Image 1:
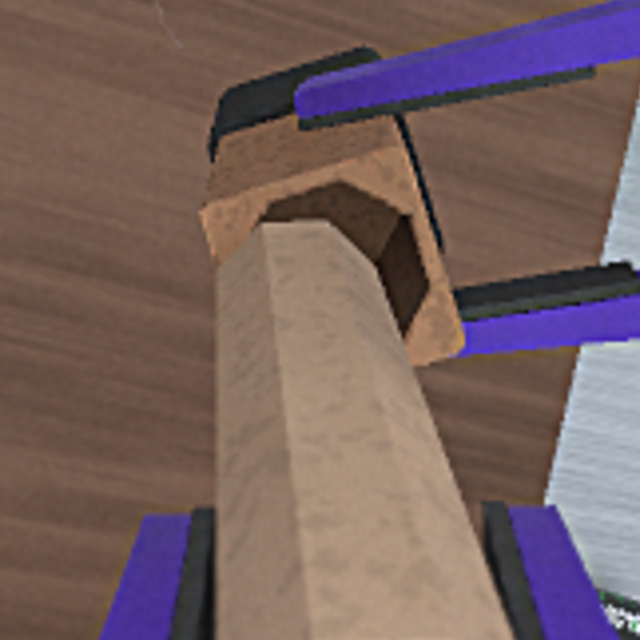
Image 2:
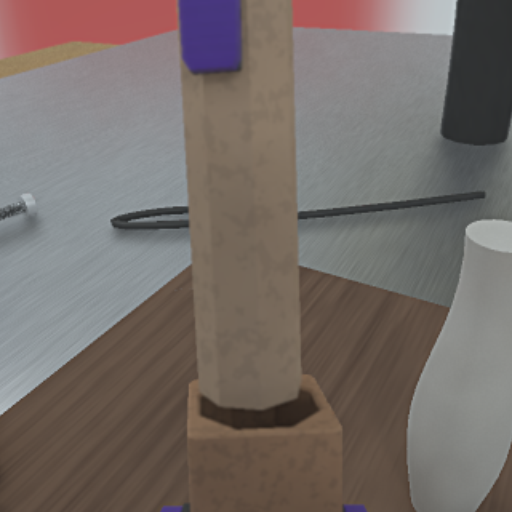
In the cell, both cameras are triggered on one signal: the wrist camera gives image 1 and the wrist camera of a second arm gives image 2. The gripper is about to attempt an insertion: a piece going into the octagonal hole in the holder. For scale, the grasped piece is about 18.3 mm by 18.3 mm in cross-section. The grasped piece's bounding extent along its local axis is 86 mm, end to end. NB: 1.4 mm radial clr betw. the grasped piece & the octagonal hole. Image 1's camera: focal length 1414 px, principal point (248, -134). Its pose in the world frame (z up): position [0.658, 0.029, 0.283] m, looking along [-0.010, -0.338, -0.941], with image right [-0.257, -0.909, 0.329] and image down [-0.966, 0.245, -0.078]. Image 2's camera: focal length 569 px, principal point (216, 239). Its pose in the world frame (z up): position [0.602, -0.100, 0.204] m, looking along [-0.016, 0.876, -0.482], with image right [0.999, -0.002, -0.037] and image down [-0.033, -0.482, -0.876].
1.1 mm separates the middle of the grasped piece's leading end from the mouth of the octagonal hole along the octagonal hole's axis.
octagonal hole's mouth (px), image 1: (333, 279)
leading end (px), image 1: (296, 300)
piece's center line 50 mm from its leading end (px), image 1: (331, 503)
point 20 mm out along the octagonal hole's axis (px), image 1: (338, 340)
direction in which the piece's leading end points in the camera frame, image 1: [-0.02, -0.02, 1.00]
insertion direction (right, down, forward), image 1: [0.03, -0.02, 1.00]
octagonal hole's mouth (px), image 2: (257, 401)
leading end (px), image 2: (250, 385)
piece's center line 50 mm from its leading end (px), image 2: (239, 117)
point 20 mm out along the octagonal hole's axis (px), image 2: (254, 293)
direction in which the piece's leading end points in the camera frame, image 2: [0.05, 0.98, 0.17]
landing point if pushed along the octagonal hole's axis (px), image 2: (251, 391)
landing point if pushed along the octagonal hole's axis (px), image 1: (296, 297)
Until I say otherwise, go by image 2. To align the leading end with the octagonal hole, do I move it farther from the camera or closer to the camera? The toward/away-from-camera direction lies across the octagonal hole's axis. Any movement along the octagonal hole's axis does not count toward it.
closer
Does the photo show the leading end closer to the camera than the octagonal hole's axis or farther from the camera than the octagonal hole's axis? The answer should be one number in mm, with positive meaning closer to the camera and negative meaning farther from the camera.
-4.7
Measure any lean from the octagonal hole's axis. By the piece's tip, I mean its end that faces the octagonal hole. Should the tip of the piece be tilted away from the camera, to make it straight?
No
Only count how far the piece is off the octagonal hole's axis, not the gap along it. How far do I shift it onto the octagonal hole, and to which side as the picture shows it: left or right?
1.2 mm to the right
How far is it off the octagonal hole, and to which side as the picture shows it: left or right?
1.2 mm to the left
